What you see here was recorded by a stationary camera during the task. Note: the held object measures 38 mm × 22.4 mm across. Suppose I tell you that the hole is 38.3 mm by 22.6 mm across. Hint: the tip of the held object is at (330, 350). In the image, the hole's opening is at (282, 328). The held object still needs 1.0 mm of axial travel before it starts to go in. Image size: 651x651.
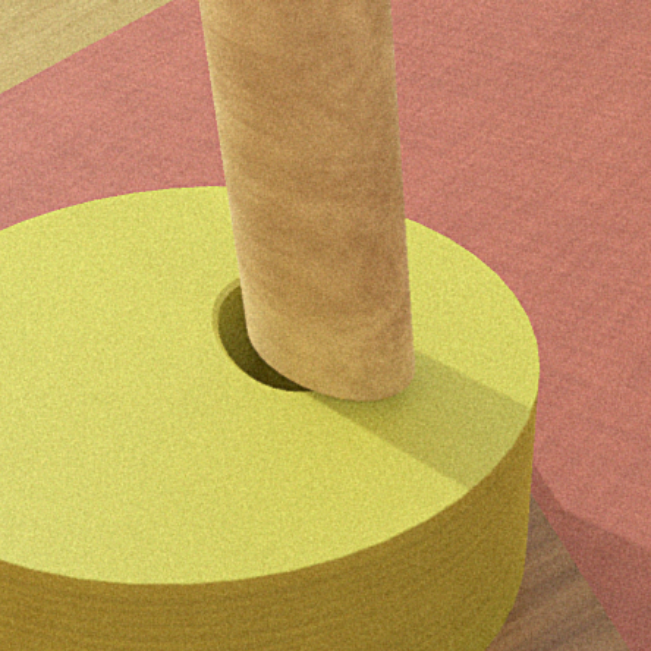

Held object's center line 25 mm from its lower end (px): (317, 230)
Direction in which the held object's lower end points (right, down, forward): [0.07, 0.76, 0.64]
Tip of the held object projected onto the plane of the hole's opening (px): (330, 354)
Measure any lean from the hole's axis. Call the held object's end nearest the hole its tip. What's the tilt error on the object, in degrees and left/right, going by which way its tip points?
4° right
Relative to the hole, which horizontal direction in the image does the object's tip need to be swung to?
Left
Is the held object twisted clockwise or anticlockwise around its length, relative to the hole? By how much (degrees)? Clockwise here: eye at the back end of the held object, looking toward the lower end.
Anticlockwise, 22 degrees
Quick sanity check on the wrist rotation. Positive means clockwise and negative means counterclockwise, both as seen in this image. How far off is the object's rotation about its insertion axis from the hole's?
-22°
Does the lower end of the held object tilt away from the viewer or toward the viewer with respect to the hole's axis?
Away
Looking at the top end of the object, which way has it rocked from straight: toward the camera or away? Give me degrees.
Toward the camera, 2°
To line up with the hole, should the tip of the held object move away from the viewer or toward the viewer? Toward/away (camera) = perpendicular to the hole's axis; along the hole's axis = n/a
Away
